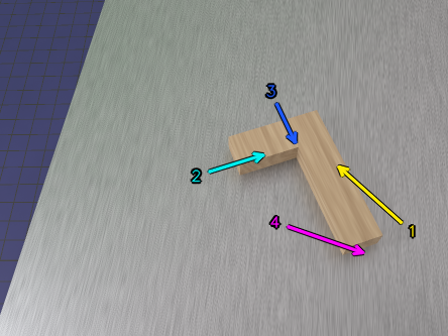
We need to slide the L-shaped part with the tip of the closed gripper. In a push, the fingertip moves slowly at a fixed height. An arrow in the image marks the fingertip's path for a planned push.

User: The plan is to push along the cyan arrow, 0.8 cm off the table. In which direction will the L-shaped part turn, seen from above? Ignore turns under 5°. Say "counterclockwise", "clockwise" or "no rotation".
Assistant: clockwise
